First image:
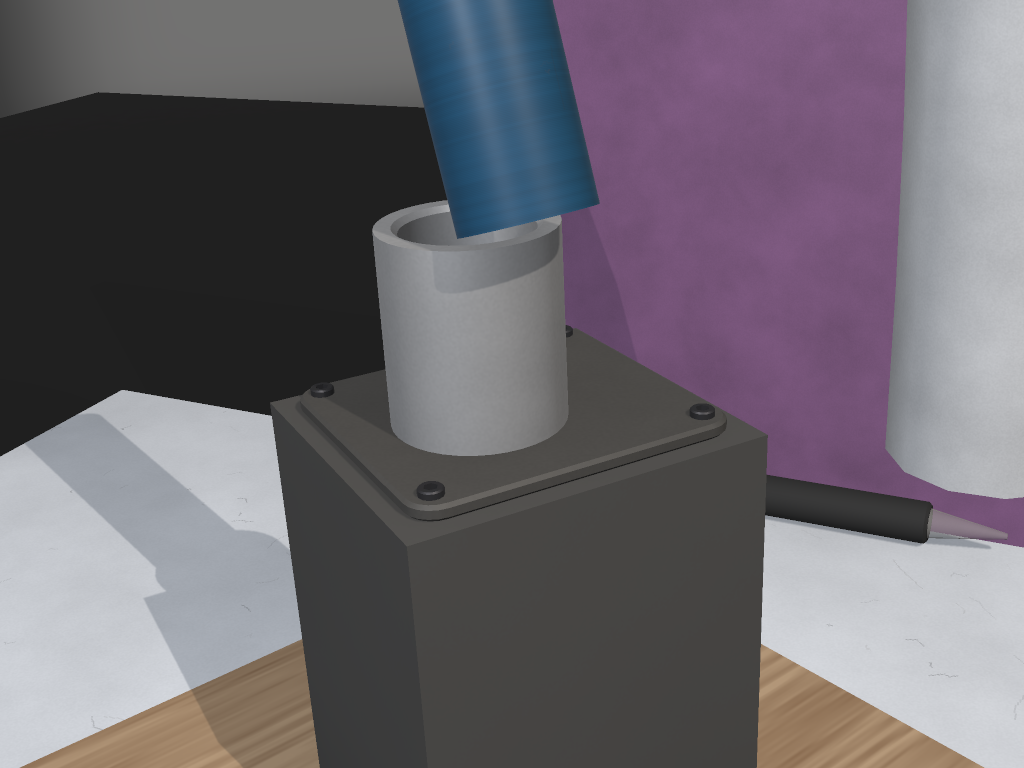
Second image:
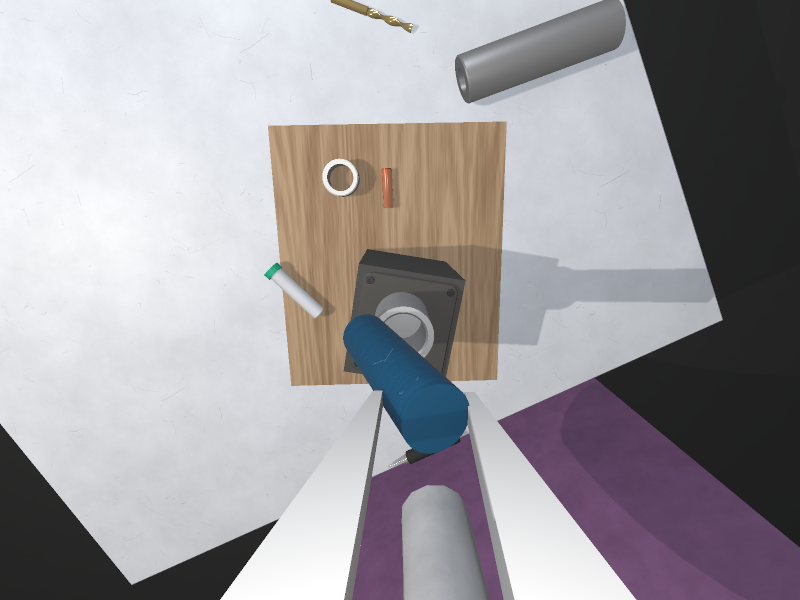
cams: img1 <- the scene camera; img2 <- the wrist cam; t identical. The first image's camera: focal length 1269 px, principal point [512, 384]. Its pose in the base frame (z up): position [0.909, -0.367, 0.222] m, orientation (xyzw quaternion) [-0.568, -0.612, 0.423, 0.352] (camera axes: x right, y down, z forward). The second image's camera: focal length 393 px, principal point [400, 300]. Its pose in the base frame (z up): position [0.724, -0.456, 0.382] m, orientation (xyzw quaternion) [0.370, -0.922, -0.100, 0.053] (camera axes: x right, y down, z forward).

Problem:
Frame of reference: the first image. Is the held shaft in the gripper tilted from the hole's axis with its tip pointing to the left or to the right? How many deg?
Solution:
11° right

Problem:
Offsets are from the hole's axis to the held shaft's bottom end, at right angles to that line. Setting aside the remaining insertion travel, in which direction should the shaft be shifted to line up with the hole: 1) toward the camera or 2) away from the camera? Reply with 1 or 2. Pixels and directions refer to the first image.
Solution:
2

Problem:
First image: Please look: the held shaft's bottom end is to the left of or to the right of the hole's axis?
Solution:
Right

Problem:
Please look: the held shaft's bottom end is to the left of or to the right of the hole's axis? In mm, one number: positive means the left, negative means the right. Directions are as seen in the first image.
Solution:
-12

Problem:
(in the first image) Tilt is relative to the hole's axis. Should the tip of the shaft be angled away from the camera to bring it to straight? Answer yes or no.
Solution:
yes
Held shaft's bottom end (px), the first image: [528, 221]
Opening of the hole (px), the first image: [467, 222]
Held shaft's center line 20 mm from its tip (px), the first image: [502, 113]
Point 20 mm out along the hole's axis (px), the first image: [460, 123]
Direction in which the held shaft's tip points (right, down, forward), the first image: [0.24, 0.96, 0.14]
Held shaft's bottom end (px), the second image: [365, 336]
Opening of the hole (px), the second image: [403, 336]
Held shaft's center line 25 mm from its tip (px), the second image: [377, 350]
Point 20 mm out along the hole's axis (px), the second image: [404, 347]
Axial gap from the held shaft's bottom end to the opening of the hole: 5 mm
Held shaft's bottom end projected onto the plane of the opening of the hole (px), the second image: [366, 333]
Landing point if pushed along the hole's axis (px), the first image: [529, 248]
